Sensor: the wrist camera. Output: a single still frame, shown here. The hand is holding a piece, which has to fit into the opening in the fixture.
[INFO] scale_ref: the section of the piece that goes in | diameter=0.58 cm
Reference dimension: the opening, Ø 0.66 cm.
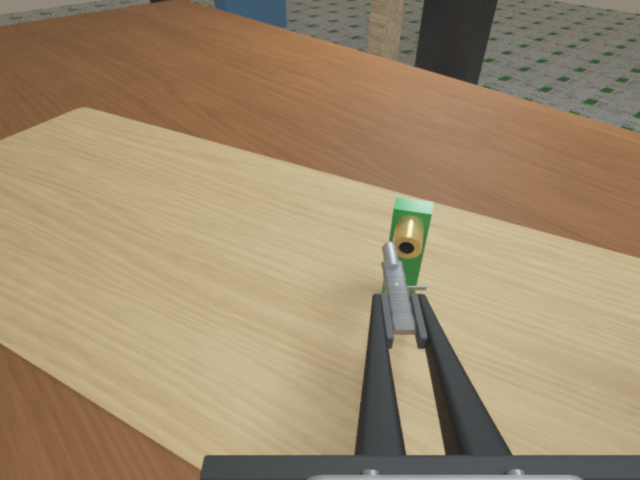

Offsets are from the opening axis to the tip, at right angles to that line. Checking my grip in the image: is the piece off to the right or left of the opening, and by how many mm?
Left, 7.6 mm
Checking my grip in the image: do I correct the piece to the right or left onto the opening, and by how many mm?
Right, 7.6 mm
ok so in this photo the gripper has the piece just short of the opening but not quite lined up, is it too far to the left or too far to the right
too far to the left
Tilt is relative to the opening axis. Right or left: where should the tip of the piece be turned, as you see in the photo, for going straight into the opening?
right
